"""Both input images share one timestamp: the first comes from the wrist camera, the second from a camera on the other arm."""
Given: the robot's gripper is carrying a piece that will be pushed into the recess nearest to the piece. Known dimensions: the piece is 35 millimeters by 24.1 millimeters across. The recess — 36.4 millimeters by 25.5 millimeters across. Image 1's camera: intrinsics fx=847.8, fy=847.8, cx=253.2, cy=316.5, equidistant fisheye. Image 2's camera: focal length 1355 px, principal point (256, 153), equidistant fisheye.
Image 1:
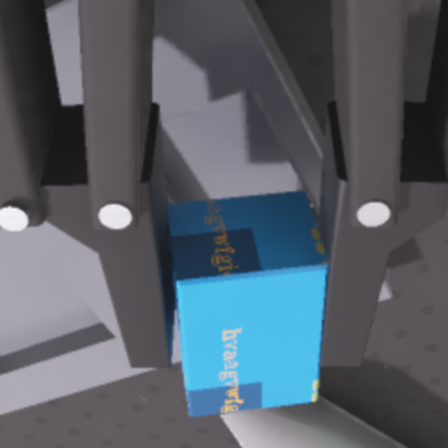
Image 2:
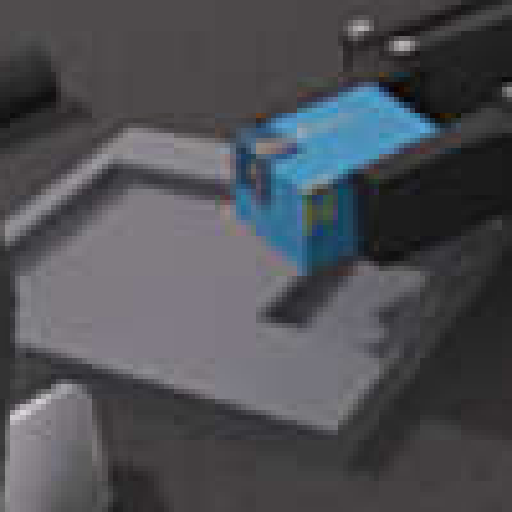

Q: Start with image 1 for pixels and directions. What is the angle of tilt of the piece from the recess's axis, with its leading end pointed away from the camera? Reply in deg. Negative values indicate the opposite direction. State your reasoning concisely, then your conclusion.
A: Leading end at (237, 268)
20 mm back along its center line: (254, 348)
If it were straight, that would be at (236, 352)
The difference has a component of 2.6 px toward the camera
At about 3.72 px/mm, that's 2.6 / 3.72 = 0.7 mm
Its tail end leans asin(0.7 / 20) = 2° that way, so its leading end points away from the camera
=> 2
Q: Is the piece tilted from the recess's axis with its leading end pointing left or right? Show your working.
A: Leading end at (237, 268)
20 mm back along its center line: (254, 348)
If it were straight, that would be at (236, 352)
The difference has a component of 17.4 px right
At about 5.88 px/mm, that's 17.4 / 5.88 = 3.0 mm
Its tail end leans asin(3.0 / 20) = 9° that way, so its leading end points left
=> left
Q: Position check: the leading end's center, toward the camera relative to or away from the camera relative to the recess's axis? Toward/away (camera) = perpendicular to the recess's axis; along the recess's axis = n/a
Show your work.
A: Image 1: leading end at (237, 268), recess at (229, 184)
Image 2: leading end at (337, 215), recess at (356, 283)
Let g be the gap along the axis, d the offset away from image 1's camera, and s the offset to the right in image 1
s ≈ 1.7 mm
In image 1 it looks 15.5 mm out along the axis: 0.64 g + 0.77 d - 0.01 s = 15.5
In image 2 it looks 14.3 mm out along the axis: 0.84 g - 0.3 d - 0.45 s = 14.3
Solving: g = 19.4 mm, d = 4.0 mm
=> away
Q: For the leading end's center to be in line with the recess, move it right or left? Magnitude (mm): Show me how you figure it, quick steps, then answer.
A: Leading end at (237, 268), recess at (229, 184)
Gap along the axis ≈ 19.4 mm
Pushed straight in, it lands at (237, 200)
Its miss has a component of 8.6 px right
Scale that way ≈ 4.99 px/mm
Offset = 8.6 / 4.99 = 1.7 mm
=> 1.7 mm left
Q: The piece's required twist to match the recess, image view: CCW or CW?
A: CCW
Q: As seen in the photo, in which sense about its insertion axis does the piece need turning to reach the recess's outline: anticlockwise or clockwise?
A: anticlockwise
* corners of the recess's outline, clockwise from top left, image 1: (127, 141), (248, 93), (322, 226), (212, 262)
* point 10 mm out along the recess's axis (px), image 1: (228, 218)
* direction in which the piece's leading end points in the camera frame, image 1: [-0.16, -0.72, 0.68]
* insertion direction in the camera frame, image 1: [-0.01, -0.75, 0.66]
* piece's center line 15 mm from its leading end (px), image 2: (339, 155)
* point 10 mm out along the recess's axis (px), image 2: (352, 244)
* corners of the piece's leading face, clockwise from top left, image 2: (239, 217), (366, 164), (435, 213), (304, 273)
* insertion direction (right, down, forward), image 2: [0.12, 0.88, 0.45]
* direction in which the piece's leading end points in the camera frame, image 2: [0.01, 0.84, 0.55]
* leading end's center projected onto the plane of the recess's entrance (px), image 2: (345, 293)
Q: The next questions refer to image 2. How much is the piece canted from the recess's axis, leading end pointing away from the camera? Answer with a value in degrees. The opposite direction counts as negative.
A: 6
